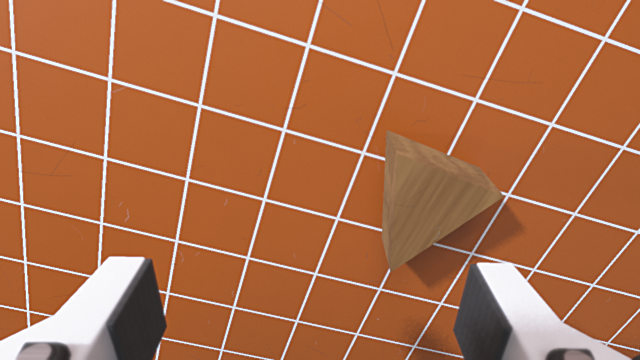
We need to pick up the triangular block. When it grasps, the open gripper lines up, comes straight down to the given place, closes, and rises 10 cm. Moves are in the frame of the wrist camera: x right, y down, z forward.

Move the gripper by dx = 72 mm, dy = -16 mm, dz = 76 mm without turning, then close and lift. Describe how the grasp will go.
A finger hits the triangular block on the way in.

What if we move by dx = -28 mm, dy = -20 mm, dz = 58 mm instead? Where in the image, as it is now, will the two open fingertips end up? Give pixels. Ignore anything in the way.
[150, 195] and [331, 198]
